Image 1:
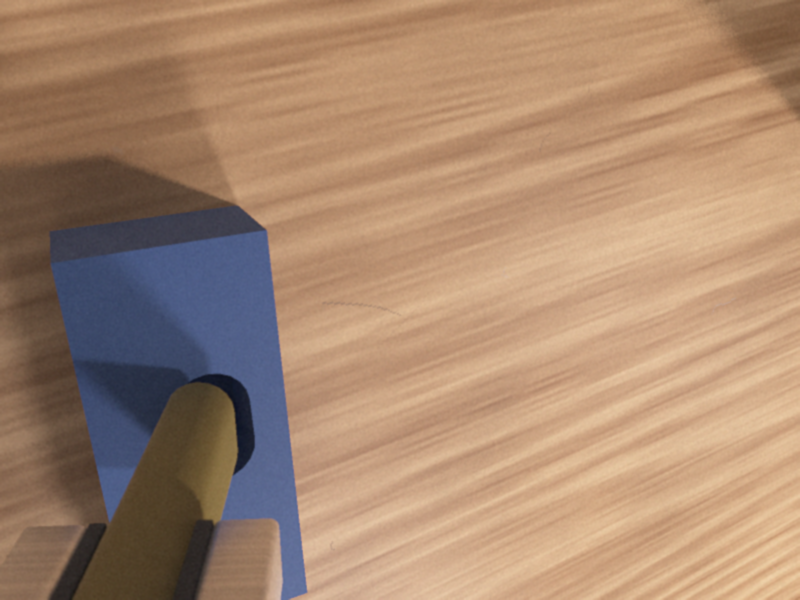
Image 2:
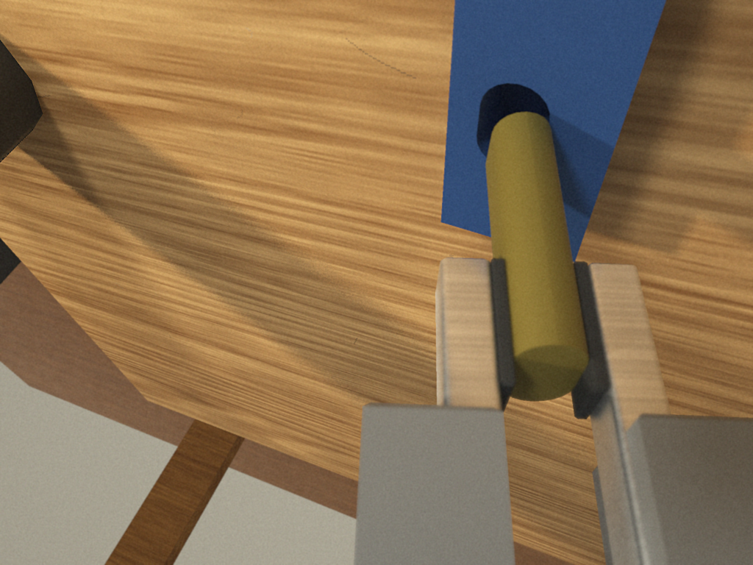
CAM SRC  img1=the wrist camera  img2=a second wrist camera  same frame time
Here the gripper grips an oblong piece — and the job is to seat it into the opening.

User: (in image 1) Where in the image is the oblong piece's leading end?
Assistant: (202, 431)
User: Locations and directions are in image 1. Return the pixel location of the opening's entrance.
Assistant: (214, 428)
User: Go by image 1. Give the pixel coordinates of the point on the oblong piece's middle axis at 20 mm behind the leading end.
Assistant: (175, 506)
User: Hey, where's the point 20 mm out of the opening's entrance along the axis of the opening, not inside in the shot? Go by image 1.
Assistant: (241, 490)
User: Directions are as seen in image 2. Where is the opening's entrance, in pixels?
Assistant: (511, 128)
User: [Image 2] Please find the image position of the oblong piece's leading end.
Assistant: (517, 149)
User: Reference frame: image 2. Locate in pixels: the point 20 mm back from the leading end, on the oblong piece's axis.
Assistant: (526, 229)
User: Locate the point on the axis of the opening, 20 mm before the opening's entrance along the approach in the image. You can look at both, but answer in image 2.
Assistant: (478, 200)
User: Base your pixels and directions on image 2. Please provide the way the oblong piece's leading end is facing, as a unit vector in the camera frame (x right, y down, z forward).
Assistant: [0.04, -0.82, 0.57]
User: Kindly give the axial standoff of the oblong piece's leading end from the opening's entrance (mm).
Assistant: 3
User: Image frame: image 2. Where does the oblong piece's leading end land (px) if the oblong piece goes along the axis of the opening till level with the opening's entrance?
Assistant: (521, 139)
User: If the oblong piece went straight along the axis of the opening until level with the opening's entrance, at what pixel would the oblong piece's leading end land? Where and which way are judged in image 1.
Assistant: (199, 423)
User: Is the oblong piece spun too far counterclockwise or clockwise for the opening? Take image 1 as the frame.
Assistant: Clockwise
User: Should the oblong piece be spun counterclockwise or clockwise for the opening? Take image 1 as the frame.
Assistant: Counterclockwise
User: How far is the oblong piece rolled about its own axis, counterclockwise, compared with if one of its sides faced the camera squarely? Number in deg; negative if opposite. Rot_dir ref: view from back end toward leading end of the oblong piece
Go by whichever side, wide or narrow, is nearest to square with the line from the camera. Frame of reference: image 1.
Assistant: +22
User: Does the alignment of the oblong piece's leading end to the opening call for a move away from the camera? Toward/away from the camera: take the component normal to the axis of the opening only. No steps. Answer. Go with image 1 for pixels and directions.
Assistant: yes
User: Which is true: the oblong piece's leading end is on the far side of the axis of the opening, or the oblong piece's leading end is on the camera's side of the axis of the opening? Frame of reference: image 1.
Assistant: camera's side
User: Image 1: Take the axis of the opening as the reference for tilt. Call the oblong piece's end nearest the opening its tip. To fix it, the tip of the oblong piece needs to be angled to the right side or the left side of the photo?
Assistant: It needs to be angled to the left side.
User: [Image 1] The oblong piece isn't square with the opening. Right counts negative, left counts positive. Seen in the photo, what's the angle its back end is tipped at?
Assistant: 21°
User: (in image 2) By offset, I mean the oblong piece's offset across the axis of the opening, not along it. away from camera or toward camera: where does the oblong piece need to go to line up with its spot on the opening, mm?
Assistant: toward camera, 1 mm
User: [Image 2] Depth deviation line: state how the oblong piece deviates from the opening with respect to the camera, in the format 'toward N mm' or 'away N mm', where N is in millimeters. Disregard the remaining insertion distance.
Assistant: away 1 mm
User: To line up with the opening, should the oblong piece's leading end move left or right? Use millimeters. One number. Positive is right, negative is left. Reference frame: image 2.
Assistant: -3
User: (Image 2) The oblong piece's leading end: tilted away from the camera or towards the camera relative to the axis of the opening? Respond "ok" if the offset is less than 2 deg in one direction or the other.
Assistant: away
